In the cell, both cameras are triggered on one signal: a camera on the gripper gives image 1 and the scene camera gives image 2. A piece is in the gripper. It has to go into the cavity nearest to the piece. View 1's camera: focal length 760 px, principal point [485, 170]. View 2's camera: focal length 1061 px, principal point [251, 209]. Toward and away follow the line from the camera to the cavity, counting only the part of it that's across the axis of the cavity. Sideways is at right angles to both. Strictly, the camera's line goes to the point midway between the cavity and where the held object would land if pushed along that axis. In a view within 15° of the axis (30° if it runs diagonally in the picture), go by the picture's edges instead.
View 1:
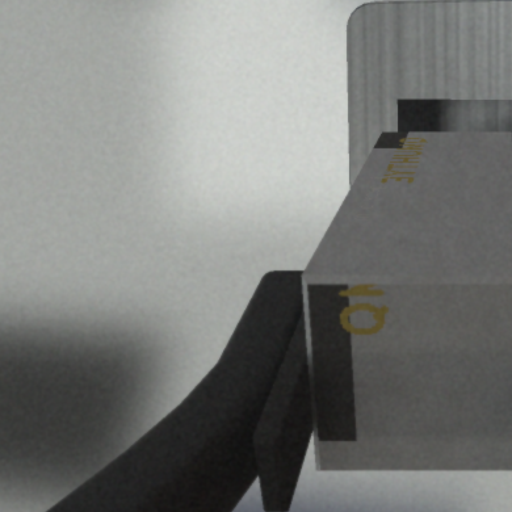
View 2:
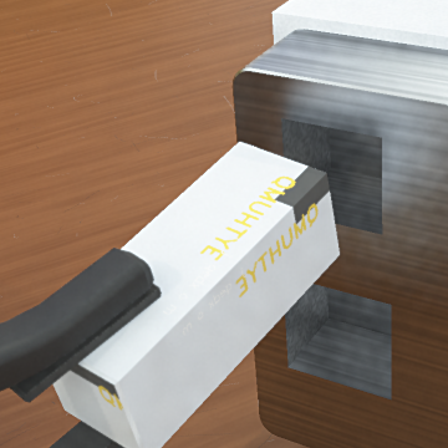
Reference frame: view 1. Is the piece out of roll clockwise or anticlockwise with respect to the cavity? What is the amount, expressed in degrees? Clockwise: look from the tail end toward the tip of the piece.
clockwise, 1 degree

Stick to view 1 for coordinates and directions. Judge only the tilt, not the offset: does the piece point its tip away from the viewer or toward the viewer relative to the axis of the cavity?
away

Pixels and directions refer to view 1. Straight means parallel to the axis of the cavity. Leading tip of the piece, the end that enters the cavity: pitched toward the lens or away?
Away

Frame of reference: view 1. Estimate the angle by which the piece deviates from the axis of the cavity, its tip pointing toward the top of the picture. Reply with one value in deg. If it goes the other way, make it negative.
14

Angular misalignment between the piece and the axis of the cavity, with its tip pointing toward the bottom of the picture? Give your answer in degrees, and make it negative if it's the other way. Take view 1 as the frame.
-14
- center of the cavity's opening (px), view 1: [456, 161]
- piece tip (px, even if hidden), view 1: [448, 192]
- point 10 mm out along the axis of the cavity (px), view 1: [442, 167]
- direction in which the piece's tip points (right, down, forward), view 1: [0.00, -0.28, 0.96]
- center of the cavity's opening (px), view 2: [332, 176]
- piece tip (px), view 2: [291, 196]
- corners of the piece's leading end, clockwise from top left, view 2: [244, 143], [326, 172], [338, 249], [260, 217]
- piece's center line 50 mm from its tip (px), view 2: [120, 365]
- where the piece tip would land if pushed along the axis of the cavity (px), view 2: [313, 175]
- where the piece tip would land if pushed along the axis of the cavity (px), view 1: [461, 185]
